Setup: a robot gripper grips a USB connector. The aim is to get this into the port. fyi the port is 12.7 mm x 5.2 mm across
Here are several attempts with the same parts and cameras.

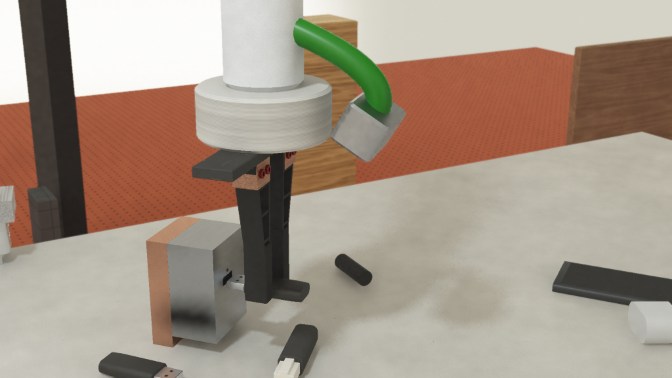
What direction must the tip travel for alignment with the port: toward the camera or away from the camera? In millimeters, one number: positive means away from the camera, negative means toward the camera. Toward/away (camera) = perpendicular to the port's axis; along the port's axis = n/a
-2
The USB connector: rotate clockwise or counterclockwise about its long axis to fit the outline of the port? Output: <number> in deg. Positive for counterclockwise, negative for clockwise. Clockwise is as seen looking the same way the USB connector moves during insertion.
0
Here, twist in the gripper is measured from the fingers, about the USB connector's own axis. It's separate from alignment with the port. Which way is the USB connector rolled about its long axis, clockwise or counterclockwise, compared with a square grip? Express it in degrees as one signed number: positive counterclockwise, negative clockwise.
0
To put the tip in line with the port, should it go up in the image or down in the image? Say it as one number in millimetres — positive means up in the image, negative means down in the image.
1

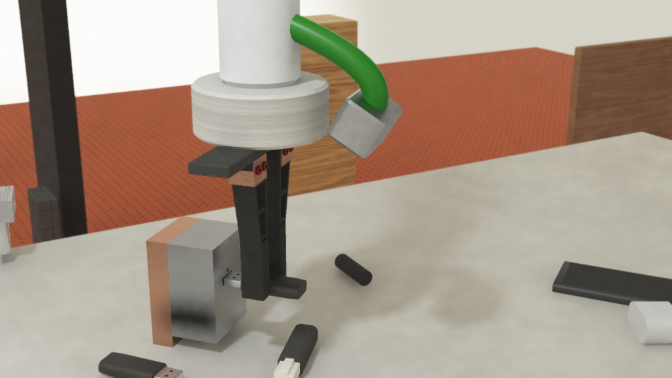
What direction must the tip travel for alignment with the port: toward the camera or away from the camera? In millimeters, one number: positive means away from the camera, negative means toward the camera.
0
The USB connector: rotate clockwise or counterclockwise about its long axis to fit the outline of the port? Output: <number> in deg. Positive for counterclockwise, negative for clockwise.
0
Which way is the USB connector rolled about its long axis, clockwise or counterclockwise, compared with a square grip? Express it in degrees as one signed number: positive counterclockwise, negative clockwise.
0
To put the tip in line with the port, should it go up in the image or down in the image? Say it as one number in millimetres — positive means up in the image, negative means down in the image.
0

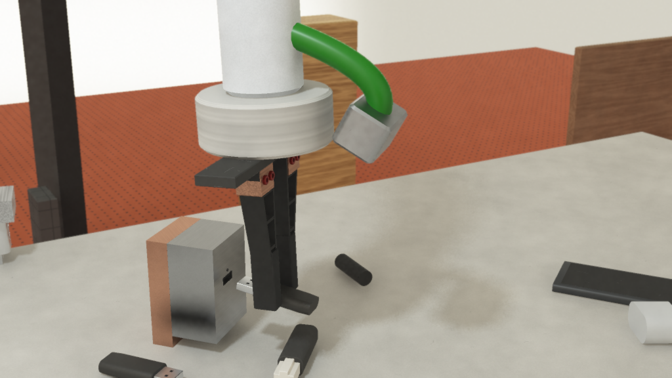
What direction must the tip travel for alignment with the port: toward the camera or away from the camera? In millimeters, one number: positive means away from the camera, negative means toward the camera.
-1
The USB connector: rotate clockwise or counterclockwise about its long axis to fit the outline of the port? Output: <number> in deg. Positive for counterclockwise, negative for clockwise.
3
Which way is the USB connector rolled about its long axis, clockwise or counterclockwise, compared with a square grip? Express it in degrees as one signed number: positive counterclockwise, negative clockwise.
-3
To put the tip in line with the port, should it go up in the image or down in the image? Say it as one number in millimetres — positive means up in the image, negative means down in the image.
1

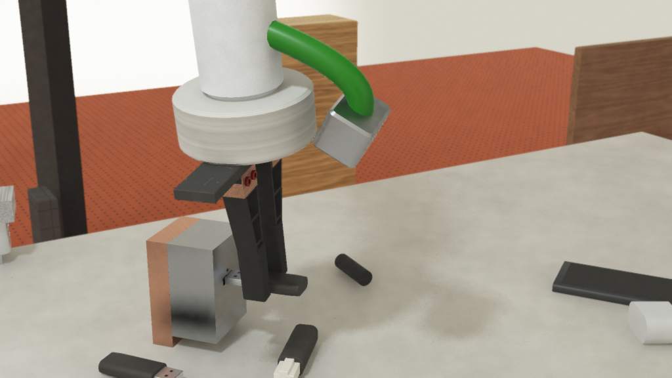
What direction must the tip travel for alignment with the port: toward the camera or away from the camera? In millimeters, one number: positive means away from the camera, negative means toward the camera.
-1
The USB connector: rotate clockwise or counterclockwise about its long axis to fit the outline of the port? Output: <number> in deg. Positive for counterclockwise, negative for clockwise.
-1
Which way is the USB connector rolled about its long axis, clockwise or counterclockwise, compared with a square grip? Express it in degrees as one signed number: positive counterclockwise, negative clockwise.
-7
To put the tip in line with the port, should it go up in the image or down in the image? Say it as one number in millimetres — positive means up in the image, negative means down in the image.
-1
